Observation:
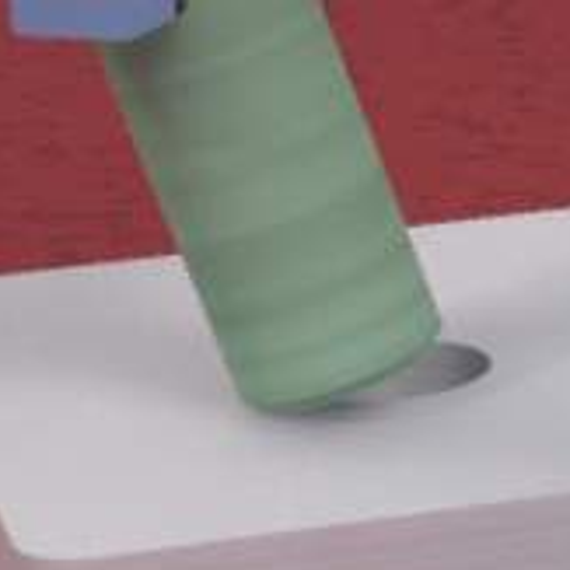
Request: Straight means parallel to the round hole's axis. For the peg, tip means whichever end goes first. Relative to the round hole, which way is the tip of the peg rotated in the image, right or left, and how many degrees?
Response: Right, 16 degrees
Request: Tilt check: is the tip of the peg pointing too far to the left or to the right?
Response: right
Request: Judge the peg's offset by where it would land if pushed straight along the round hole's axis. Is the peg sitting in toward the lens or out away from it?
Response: in
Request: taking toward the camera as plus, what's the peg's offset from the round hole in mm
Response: +10 mm
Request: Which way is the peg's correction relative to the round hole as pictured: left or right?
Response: Right
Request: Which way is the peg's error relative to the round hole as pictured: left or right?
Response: Left
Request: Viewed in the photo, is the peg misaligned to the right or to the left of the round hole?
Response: Left
